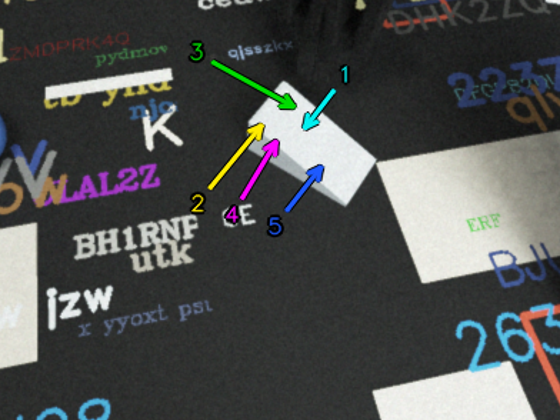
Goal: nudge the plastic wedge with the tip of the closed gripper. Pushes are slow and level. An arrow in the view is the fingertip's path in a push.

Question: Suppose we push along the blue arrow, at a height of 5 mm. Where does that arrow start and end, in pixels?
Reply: From (287, 209) to (320, 167)

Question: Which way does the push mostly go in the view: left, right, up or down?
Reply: up

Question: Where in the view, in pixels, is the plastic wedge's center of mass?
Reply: (299, 139)

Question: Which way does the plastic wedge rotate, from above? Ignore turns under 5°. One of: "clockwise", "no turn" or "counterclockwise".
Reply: counterclockwise
